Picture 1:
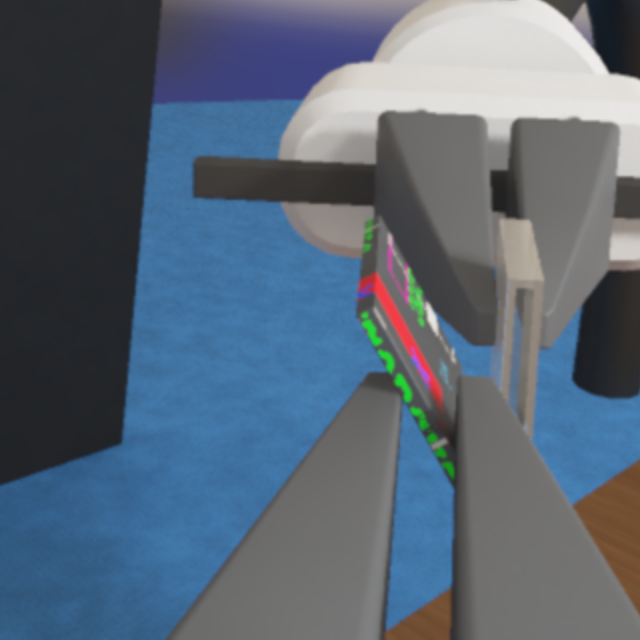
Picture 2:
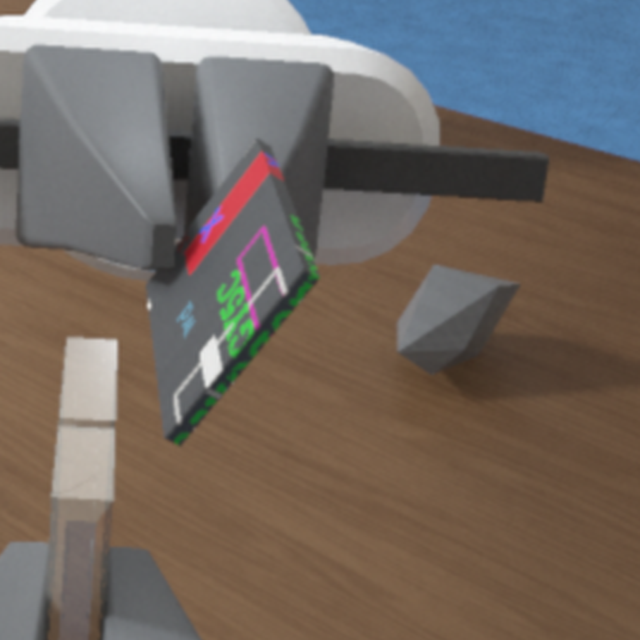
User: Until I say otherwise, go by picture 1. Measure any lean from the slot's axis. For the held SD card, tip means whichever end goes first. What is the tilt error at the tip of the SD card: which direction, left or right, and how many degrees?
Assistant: Left, 3°
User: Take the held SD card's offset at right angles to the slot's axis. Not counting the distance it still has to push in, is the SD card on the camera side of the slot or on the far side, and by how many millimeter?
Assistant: On the camera side, 12.3 mm.
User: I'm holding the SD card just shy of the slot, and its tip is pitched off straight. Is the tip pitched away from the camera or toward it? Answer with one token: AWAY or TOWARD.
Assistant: AWAY
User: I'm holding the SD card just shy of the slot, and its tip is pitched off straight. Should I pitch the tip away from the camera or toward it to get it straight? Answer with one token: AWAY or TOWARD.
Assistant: TOWARD
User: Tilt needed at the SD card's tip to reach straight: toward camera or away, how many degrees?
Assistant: Toward, 2°
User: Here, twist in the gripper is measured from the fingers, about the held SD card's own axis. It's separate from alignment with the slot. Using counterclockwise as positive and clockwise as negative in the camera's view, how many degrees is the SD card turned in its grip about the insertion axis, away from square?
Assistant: +30°
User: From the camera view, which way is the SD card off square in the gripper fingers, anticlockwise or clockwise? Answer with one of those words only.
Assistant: anticlockwise
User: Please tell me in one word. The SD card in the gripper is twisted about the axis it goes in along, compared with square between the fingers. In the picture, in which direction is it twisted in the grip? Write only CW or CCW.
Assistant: CCW
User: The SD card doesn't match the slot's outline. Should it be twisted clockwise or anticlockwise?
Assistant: clockwise
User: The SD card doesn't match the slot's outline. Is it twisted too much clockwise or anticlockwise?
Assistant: anticlockwise
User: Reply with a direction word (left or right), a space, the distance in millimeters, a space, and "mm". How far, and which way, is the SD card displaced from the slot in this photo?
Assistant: left 14.0 mm
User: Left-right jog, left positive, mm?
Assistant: -14.0 mm
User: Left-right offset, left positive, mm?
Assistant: 14.0 mm
